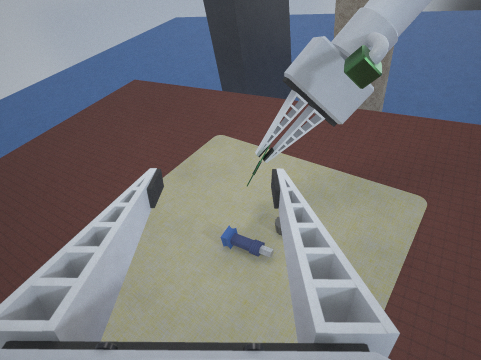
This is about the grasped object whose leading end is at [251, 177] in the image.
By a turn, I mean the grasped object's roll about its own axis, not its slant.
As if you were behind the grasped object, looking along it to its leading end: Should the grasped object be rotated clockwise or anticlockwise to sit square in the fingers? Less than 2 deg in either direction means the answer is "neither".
anticlockwise
